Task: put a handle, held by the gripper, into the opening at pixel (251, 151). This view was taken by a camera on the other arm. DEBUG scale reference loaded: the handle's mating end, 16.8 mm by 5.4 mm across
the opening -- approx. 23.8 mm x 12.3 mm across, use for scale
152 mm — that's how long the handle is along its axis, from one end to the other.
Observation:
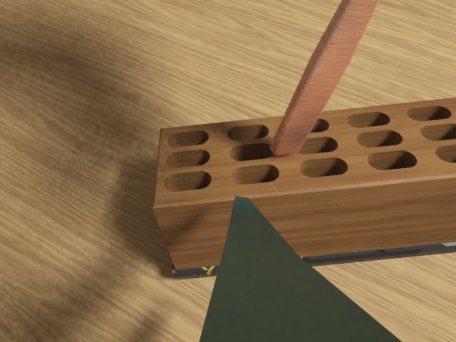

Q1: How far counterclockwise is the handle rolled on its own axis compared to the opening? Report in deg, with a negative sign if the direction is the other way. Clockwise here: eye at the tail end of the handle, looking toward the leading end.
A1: 9.3

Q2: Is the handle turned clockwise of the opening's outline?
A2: No.

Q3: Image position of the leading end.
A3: x=282, y=153

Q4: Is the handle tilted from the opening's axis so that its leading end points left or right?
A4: left

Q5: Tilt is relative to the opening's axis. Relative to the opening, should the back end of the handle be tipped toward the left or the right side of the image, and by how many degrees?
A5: Toward the left side, 16.4 degrees

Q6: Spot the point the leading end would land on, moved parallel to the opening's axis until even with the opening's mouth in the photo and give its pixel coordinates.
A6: x=282, y=156

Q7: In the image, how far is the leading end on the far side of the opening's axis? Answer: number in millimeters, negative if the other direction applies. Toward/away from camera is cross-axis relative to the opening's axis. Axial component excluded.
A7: -3

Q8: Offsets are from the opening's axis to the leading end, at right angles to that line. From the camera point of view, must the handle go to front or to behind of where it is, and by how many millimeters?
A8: To behind, 3 mm

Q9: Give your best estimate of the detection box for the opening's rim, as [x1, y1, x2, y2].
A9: [229, 143, 273, 161]

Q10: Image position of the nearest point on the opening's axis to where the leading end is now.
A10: x=251, y=148

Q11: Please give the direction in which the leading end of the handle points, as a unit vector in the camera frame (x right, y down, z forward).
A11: [-0.19, 0.60, 0.77]

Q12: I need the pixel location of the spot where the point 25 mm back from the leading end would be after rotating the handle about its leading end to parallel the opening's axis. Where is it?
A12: x=285, y=113

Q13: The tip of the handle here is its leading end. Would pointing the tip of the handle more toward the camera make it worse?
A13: No

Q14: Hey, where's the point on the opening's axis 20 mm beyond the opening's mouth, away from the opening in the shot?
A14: x=250, y=122

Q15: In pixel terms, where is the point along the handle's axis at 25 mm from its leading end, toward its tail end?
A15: x=300, y=117
